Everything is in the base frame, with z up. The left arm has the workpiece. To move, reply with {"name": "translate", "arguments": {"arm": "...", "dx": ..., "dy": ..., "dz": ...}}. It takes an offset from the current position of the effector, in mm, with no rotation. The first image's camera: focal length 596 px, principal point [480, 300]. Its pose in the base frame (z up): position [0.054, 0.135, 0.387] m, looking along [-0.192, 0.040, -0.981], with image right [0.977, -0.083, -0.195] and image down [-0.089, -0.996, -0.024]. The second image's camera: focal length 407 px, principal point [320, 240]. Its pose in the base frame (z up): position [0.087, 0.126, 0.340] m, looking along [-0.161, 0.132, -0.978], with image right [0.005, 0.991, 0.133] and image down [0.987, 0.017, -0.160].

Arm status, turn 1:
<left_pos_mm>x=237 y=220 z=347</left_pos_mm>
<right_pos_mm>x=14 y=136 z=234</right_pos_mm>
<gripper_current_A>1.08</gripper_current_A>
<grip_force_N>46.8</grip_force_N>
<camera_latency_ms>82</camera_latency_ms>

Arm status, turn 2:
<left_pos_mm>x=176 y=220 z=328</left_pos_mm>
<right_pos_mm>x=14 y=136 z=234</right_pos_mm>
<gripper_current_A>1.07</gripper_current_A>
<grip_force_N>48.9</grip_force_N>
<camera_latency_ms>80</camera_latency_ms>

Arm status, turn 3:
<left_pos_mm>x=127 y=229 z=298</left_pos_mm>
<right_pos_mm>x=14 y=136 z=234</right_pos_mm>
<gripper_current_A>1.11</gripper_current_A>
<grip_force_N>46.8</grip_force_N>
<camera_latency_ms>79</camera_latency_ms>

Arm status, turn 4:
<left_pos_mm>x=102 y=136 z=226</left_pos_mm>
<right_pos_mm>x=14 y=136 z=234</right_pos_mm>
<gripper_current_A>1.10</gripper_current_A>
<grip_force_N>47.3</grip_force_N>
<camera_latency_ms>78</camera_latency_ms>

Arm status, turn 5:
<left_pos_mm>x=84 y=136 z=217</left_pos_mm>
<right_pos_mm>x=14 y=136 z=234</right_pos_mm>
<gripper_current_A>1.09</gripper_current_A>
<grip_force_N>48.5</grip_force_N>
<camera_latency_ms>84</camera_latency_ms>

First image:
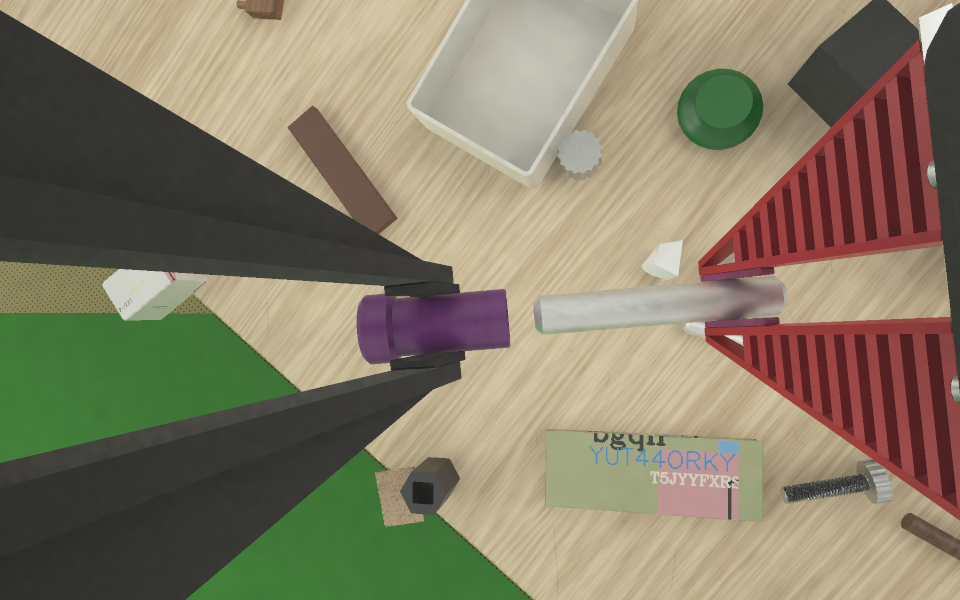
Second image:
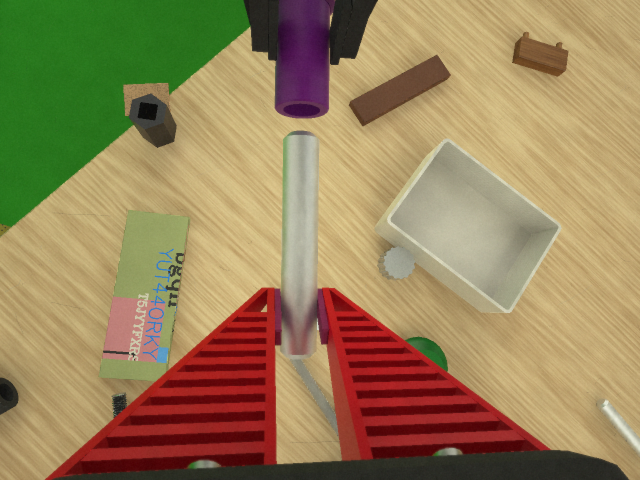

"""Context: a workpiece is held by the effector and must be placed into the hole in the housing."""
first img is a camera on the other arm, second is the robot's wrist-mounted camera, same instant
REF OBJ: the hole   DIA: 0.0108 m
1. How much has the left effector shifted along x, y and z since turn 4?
x=-18 y=0 z=-9
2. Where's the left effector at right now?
x=84 y=136 z=217
